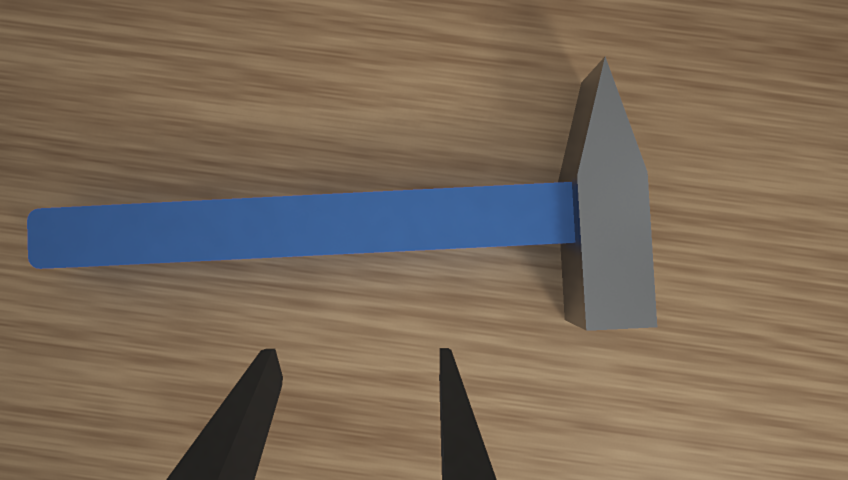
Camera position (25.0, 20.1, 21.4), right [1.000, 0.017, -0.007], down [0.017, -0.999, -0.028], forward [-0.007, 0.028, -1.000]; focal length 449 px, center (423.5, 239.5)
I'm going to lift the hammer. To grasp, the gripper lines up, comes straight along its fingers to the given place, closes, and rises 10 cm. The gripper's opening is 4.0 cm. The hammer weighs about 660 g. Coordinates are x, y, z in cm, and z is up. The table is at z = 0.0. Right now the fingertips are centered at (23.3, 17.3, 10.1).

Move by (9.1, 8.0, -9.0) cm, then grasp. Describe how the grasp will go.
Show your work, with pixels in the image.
Open fingertips: (549, 139) and (638, 139)
Their height above the table: 1.1 cm
Way in: clear.
The fingers overlap it by 2.7 cm from their tips.
Width at the pads: 2.8 cm
Once gripped, the pads press on it head-on.
Weight: about 660 g
Center of mass: (565, 221)
The pads can hold that.
Answer: It's held firmly, and lifts cleanly.

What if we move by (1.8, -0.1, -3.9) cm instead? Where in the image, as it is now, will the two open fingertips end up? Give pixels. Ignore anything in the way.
(371, 339) and (490, 339)

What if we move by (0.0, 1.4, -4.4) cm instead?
(321, 290) and (436, 290)
